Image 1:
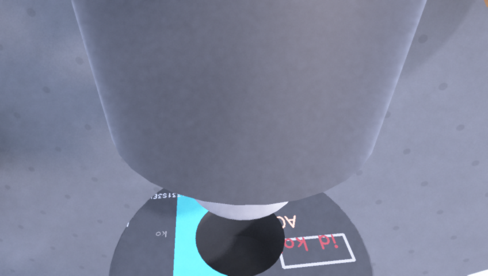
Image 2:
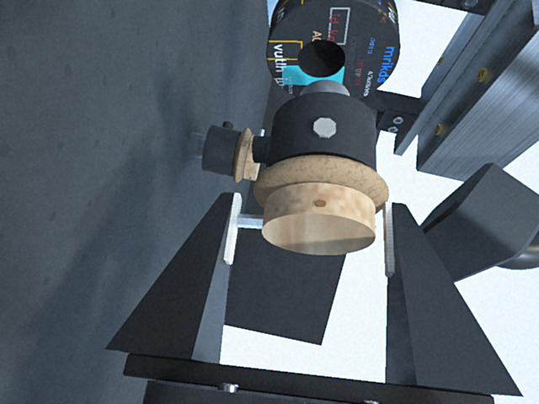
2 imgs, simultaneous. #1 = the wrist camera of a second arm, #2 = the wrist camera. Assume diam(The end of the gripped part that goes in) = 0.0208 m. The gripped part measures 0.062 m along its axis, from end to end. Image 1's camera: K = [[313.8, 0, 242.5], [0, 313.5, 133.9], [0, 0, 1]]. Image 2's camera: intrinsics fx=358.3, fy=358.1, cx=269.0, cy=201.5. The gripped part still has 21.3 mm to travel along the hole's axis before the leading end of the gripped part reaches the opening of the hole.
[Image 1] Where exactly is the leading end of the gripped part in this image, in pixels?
(242, 177)
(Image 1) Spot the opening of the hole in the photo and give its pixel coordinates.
(240, 234)
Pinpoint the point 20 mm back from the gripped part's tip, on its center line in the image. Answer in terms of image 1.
(244, 83)
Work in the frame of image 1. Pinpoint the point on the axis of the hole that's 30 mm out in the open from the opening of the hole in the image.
(243, 133)
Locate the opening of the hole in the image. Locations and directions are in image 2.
(321, 59)
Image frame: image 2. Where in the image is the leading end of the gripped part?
(324, 97)
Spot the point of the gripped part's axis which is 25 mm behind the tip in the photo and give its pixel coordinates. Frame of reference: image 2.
(321, 147)
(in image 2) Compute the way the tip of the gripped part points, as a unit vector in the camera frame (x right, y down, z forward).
[0.11, -0.89, 0.44]
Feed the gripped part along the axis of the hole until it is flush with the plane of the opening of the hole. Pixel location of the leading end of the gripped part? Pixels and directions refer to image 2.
(326, 60)
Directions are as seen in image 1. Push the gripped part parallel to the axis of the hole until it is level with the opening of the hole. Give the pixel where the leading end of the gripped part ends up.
(239, 242)
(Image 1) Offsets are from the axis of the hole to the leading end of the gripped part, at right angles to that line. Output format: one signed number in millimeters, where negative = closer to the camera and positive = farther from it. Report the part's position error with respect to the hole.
-2.2
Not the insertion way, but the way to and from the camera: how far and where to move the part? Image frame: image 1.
2.2 mm farther from the camera
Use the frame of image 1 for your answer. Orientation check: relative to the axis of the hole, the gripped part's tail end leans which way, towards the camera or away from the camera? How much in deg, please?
0 degrees
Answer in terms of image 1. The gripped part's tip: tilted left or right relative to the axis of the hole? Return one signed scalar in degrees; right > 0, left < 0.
0
